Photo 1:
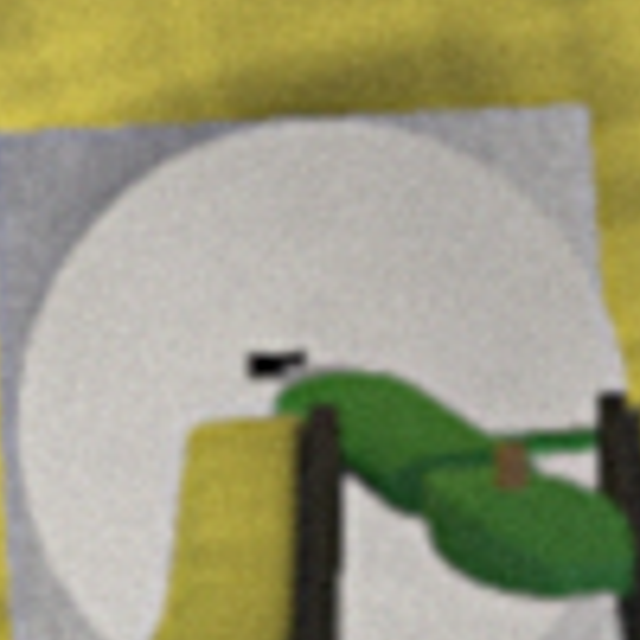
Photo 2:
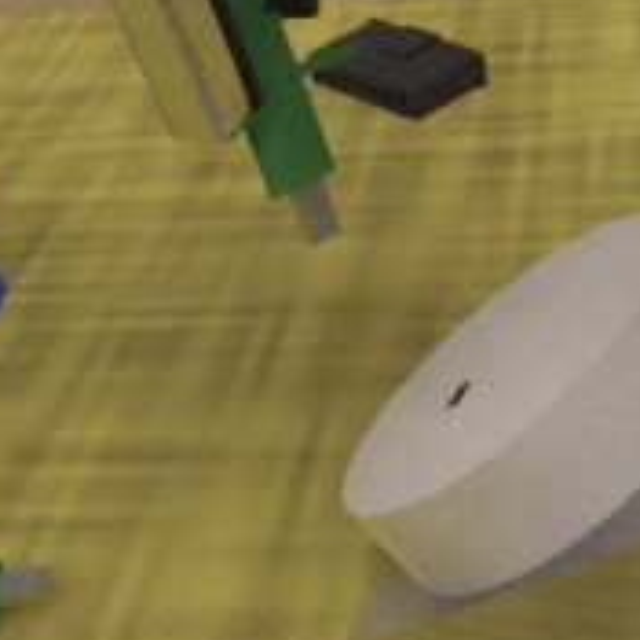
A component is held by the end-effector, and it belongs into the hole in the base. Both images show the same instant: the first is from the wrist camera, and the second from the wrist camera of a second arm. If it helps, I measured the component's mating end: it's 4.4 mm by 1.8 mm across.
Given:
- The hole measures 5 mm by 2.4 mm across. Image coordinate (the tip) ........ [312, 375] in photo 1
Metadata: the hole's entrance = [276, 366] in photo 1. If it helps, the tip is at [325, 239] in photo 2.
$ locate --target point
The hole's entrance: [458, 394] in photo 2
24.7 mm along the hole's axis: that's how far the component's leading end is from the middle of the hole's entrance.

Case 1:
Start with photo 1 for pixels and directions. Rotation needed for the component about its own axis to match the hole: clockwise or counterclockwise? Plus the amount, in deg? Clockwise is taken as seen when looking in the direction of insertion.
Unclear from this view: probably between 23° clockwise and 6° counterclockwise. A closer look or another angle would help.

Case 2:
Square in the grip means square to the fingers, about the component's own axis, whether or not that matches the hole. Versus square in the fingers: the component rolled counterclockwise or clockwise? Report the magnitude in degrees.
Can't tell exactly from this view: probably between 17° clockwise and 11° counterclockwise. A closer look or another angle would help.

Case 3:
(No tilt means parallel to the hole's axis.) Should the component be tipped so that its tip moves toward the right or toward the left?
Its tip should move toward the right.

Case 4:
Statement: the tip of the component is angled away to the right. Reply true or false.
false

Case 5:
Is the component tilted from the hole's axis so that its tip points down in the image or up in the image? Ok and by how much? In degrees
16° up

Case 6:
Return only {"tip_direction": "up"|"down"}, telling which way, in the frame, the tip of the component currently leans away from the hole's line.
{"tip_direction": "up"}
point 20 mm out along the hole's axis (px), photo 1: [303, 360]
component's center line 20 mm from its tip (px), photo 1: [427, 460]
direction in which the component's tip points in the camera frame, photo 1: [-0.37, -0.10, 0.92]
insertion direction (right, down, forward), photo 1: [-0.13, 0.19, 0.97]
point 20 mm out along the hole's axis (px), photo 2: [346, 273]
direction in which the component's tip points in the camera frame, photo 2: [0.32, 0.90, 0.30]
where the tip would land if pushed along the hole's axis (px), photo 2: [465, 391]
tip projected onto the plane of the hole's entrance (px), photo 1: [277, 380]

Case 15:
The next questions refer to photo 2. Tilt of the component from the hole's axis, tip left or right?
left

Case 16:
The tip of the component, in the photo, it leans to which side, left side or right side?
left
